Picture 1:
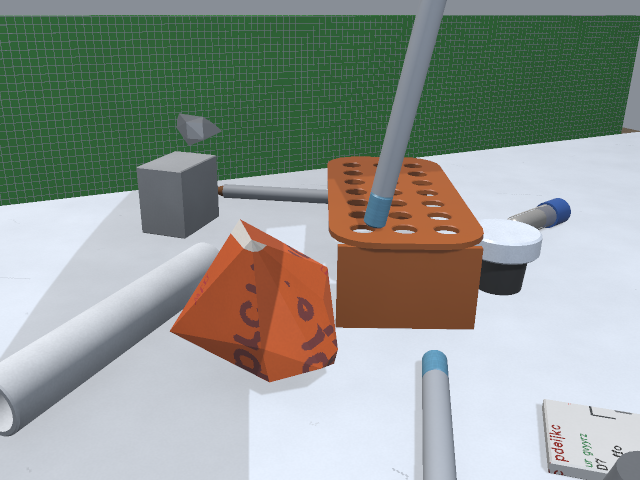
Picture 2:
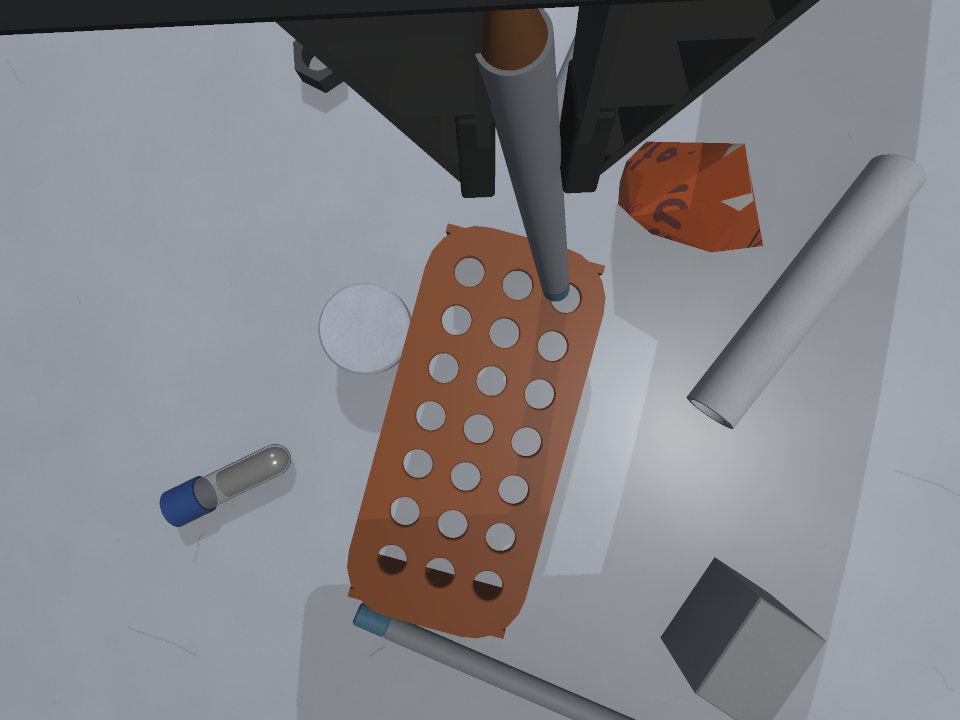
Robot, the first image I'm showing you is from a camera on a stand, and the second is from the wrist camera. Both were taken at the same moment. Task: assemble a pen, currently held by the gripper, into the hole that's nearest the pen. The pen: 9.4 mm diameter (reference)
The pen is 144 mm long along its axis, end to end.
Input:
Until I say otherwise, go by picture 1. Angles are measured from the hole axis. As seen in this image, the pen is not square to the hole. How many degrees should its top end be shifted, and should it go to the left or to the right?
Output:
11 degrees, to the left

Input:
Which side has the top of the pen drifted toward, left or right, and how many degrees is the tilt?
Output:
Right, 11°

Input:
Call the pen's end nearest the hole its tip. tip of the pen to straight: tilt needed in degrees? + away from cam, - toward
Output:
-3°

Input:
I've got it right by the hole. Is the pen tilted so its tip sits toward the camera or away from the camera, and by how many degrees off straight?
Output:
Tip away from the camera, 3°

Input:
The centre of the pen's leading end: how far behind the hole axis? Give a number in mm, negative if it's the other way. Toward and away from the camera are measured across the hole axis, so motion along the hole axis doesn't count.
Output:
-1

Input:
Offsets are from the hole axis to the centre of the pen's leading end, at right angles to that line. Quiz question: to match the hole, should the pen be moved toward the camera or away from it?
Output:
Away from it

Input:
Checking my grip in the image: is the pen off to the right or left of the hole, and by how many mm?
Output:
Right, 5 mm

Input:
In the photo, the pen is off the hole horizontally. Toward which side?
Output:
The right side
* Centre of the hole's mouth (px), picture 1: (362, 228)
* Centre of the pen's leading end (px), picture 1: (374, 224)
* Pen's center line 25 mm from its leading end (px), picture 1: (388, 168)
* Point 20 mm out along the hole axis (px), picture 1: (364, 182)
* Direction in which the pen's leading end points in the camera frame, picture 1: [-0.20, 0.89, 0.41]
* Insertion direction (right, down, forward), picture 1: [-0.01, 0.93, 0.36]
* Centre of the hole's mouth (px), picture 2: (566, 297)
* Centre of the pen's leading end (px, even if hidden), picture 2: (556, 289)
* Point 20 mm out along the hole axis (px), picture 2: (575, 291)
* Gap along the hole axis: 2 mm
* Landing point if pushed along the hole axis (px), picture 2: (555, 289)
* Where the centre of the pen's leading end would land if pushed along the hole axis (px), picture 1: (373, 229)
